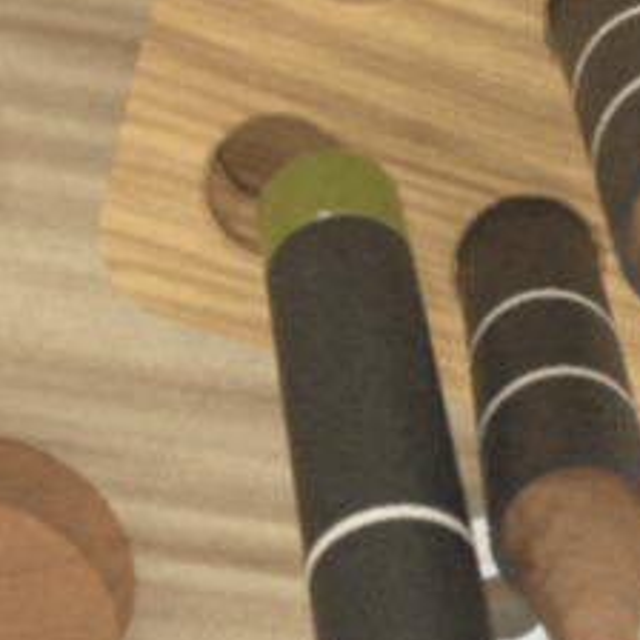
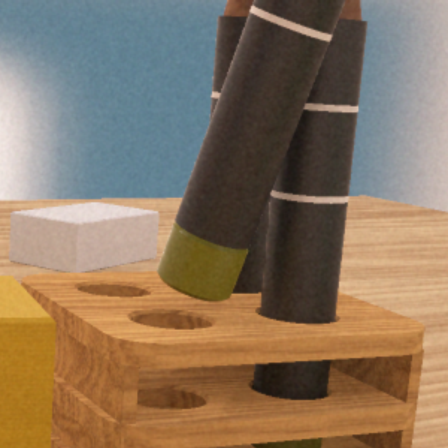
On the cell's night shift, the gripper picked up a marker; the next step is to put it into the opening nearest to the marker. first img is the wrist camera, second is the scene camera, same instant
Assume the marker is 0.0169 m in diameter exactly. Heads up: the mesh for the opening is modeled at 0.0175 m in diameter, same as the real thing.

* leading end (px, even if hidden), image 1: [328, 208]
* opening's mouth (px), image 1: [279, 191]
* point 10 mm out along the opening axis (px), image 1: [276, 223]
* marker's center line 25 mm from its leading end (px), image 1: [353, 351]
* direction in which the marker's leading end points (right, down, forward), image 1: [-0.12, -0.79, 0.61]
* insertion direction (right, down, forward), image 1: [-0.01, -0.60, 0.80]
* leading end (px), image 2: [192, 286]
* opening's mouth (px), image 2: [171, 318]
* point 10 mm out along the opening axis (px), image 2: [175, 272]
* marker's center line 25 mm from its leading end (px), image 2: [233, 177]
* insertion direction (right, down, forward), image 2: [-0.07, 0.97, 0.25]
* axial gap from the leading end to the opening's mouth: 6.4 mm
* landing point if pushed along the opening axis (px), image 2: [190, 315]
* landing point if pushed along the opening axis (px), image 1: [328, 188]
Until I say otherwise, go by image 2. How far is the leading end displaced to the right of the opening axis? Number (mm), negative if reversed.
3.9
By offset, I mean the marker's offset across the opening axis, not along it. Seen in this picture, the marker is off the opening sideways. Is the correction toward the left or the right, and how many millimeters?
Toward the left, 3.9 mm
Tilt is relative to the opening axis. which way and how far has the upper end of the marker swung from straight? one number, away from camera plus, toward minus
-6°
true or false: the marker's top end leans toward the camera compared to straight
true
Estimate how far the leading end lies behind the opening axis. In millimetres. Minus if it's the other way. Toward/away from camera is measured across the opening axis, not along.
4.4
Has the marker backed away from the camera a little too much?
Yes
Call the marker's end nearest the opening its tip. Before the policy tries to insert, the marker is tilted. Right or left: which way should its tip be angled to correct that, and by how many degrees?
Right, 16 degrees
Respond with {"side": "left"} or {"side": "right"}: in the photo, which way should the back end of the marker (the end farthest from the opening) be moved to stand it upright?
{"side": "left"}
